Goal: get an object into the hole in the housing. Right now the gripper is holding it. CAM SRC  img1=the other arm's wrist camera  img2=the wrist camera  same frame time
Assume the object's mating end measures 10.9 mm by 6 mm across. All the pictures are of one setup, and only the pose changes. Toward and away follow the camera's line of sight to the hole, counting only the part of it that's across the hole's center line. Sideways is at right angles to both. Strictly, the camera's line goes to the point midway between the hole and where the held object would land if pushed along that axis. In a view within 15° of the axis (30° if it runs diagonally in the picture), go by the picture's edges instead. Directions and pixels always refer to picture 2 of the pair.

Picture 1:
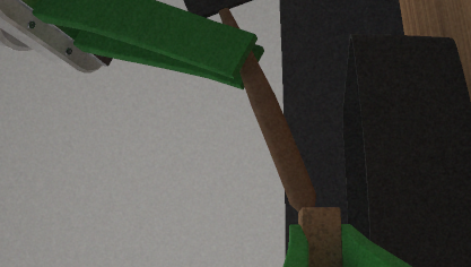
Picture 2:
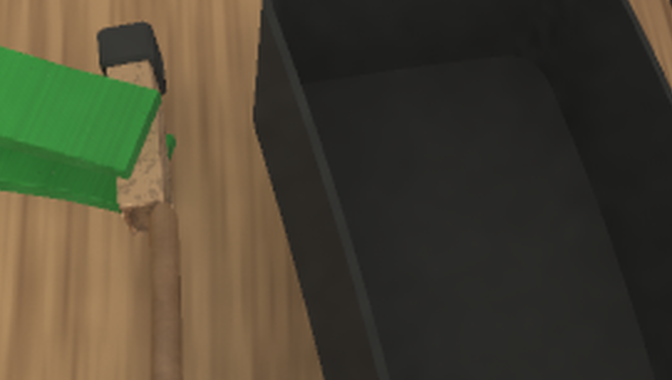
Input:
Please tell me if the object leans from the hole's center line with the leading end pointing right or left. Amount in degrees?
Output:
right, 3 degrees
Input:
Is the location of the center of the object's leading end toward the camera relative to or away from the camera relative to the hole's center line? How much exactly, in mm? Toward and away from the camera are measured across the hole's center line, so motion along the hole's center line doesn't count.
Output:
toward, 4 mm
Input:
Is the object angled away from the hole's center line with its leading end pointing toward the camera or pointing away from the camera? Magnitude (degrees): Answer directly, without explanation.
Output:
away, 19 degrees
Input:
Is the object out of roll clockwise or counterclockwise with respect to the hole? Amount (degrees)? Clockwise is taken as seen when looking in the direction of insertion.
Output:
clockwise, 9 degrees

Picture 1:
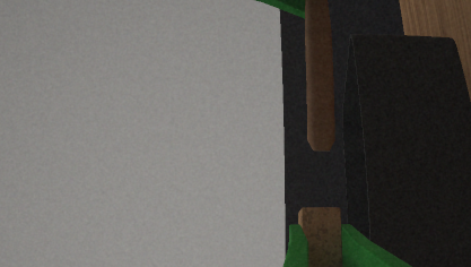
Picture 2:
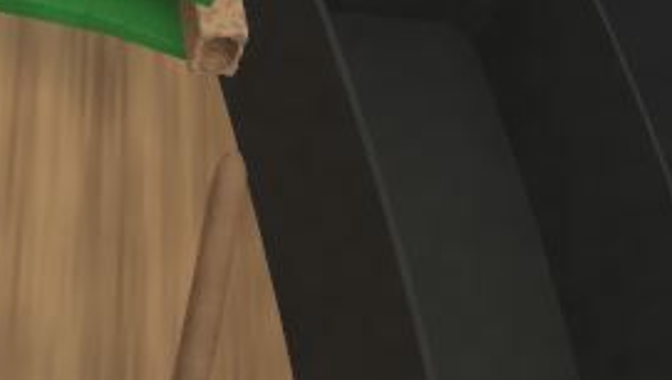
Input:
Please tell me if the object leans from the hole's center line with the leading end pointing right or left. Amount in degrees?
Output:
right, 15 degrees
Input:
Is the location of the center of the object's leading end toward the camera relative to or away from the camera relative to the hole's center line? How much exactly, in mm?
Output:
away, 2 mm
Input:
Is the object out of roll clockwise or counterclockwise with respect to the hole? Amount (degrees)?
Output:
clockwise, 1 degree

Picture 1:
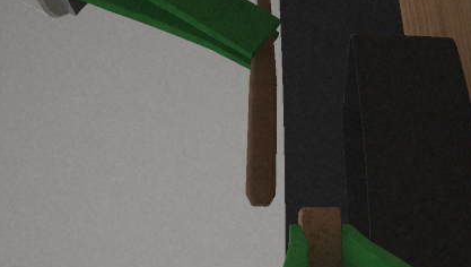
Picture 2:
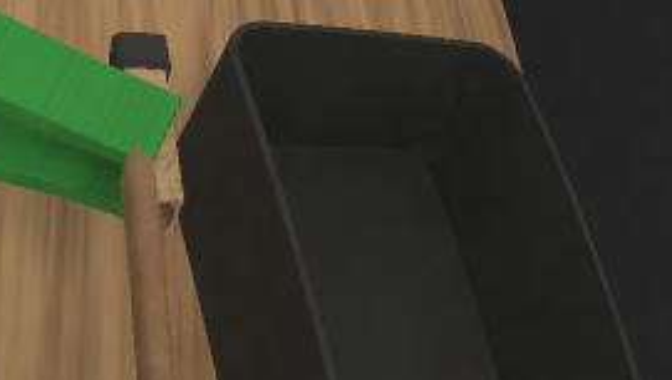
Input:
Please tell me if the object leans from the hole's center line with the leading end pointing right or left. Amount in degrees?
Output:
0 degrees
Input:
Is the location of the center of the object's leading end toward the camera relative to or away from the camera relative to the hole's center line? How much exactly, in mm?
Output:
toward, 23 mm
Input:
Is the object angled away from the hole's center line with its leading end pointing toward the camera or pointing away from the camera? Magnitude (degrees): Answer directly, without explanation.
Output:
toward, 3 degrees
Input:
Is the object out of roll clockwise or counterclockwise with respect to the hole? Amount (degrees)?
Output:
0 degrees

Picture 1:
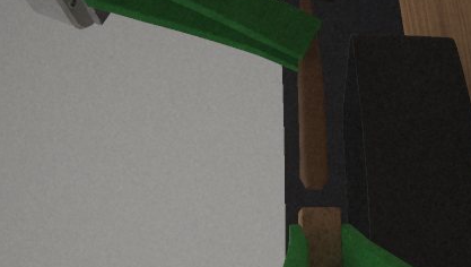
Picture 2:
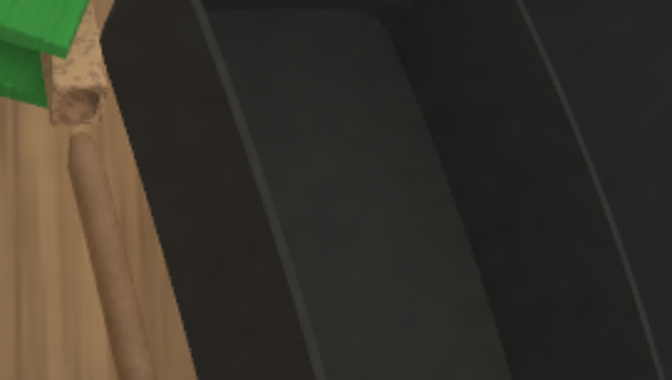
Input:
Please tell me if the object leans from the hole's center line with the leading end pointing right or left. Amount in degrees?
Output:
left, 5 degrees
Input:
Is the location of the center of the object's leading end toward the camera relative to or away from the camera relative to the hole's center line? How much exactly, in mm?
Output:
toward, 2 mm
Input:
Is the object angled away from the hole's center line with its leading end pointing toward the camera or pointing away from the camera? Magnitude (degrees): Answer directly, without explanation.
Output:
toward, 4 degrees
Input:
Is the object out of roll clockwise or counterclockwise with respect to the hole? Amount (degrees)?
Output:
counterclockwise, 3 degrees

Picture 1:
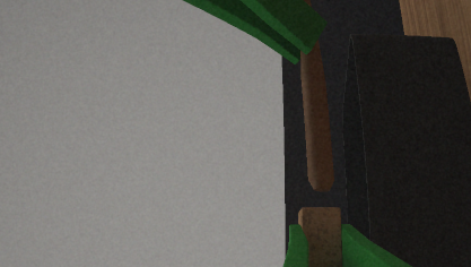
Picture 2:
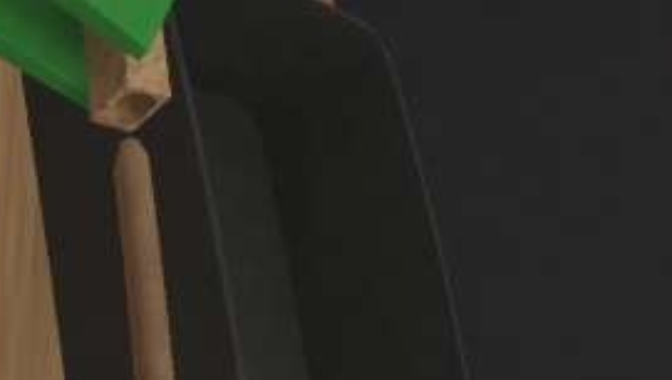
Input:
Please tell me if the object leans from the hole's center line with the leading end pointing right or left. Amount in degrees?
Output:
left, 2 degrees
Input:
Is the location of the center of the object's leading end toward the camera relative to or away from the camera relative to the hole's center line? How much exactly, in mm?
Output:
away, 1 mm
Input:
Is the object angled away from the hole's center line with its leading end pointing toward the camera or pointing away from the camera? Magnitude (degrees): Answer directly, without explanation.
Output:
toward, 1 degree
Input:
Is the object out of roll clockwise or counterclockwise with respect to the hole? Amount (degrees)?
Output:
counterclockwise, 26 degrees

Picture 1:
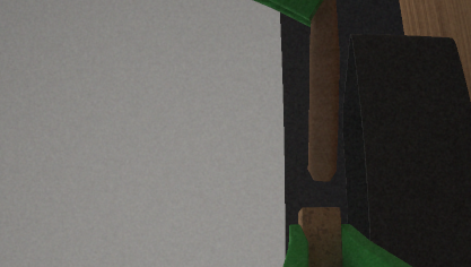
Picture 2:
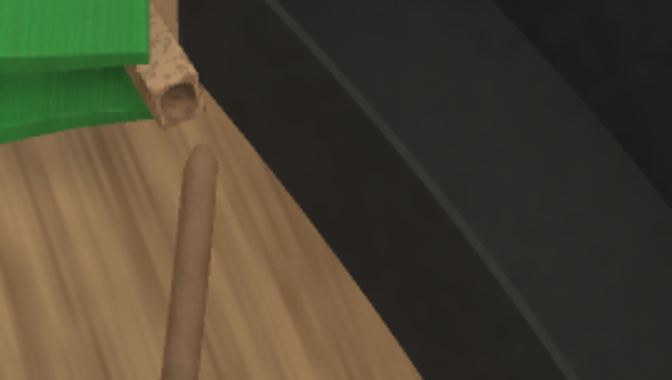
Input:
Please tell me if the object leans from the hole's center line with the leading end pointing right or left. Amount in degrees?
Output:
right, 30 degrees
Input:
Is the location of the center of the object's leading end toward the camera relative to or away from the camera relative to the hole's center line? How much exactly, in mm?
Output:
away, 1 mm
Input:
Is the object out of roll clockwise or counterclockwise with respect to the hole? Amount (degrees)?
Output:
clockwise, 17 degrees
